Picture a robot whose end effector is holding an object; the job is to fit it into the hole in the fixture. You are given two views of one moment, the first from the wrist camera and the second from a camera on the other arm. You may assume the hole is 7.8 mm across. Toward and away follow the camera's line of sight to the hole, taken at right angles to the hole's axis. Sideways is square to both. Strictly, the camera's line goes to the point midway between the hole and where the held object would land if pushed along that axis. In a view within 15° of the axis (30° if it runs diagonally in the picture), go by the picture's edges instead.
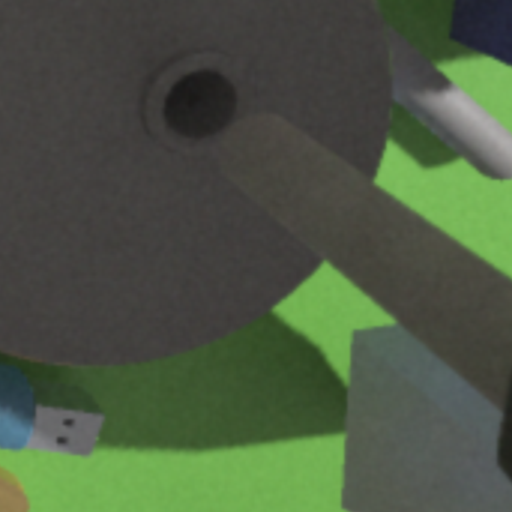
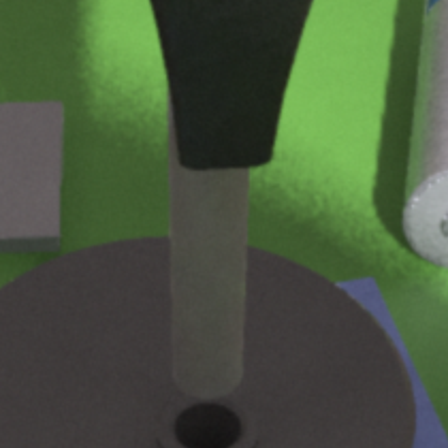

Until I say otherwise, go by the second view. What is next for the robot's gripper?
It's lined up and straight, so push it straight in.
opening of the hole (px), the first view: (204, 107)
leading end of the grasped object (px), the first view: (256, 149)
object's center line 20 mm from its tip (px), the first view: (442, 293)
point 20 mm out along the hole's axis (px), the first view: (356, 225)
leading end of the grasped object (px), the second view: (207, 373)
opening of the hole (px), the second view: (207, 423)
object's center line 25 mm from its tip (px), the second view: (209, 181)
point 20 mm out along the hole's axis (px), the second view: (208, 288)
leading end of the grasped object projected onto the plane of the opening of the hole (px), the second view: (206, 424)
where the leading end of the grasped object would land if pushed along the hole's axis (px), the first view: (204, 108)
